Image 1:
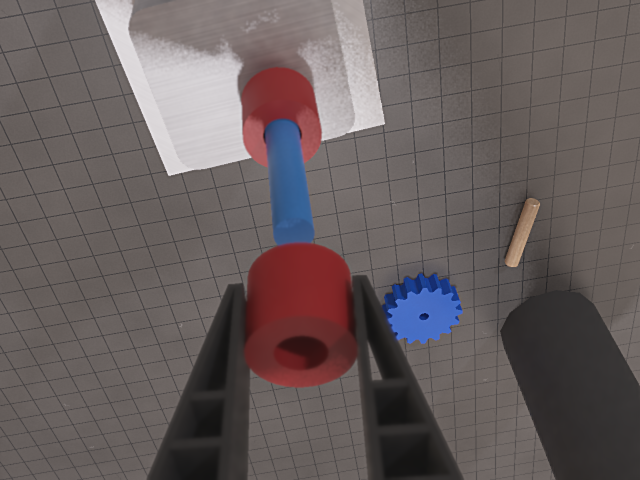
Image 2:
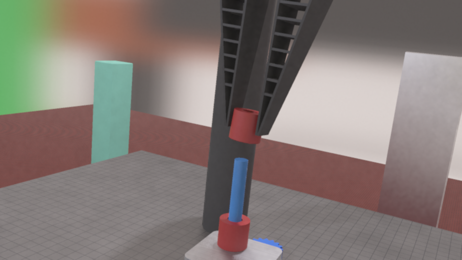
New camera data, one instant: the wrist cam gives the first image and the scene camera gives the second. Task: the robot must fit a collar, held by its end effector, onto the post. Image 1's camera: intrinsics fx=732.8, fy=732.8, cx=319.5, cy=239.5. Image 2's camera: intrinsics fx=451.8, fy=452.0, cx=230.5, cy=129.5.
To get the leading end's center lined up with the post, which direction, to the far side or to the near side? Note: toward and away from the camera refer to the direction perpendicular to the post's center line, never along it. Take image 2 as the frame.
near side
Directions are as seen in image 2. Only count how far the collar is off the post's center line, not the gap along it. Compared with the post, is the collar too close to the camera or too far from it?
Too far
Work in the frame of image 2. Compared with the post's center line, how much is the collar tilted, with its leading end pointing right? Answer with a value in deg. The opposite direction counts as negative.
-5
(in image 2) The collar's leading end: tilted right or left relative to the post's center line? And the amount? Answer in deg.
5° left
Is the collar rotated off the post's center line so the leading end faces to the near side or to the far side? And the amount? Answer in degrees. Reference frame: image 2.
2° to the near side
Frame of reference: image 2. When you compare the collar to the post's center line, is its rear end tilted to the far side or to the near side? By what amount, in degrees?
2° to the far side
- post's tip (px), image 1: [294, 234]
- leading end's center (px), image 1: [299, 279]
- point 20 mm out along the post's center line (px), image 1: [300, 292]
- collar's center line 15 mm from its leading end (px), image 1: [300, 332]
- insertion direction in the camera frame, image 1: [-0.10, -0.62, 0.78]
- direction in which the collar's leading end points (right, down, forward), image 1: [-0.04, -0.68, 0.73]
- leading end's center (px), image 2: [244, 139]
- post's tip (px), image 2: [241, 159]
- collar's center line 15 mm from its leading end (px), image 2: [248, 118]
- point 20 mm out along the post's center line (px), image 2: [244, 132]
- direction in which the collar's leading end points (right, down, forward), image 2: [-0.19, 0.96, 0.18]
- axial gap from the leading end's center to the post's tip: 14.4 mm
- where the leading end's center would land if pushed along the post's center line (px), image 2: [242, 159]
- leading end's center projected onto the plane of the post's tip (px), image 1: [294, 238]
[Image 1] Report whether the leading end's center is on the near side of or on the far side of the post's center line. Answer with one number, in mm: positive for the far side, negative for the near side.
1.1
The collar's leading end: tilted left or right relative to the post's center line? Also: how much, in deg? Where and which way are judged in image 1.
4° right
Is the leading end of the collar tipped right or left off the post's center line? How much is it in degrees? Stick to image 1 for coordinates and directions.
4° right
